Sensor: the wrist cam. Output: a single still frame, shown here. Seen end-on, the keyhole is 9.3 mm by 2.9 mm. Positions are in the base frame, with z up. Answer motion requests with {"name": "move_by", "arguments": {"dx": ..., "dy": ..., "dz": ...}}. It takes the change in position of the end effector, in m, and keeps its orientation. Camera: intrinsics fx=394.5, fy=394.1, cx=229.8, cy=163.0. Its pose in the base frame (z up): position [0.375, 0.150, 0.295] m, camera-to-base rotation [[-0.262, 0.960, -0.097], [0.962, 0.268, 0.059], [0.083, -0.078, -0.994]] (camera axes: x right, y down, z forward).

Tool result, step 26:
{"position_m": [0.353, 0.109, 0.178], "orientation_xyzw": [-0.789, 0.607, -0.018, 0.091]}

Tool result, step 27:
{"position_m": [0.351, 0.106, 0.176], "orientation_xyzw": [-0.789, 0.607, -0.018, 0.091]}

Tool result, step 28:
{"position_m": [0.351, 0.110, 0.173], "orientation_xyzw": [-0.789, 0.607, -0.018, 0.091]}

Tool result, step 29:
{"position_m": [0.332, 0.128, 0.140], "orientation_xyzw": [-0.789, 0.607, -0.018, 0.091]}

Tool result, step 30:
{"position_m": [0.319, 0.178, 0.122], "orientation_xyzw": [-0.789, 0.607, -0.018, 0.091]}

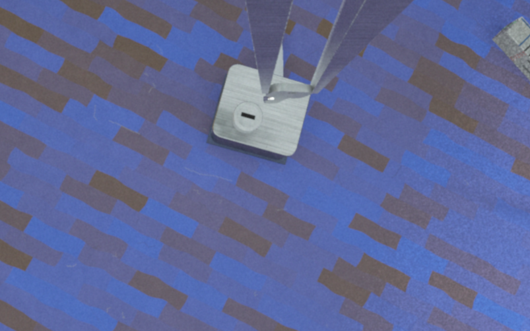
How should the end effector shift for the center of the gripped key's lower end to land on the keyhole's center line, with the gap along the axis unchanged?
{"name": "move_by", "arguments": {"dx": 0.001, "dy": -0.005, "dz": 0.000}}
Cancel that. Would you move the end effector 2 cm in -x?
{"name": "move_by", "arguments": {"dx": -0.020, "dy": 0.000, "dz": 0.000}}
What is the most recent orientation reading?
[-0.789, 0.607, -0.018, 0.091]
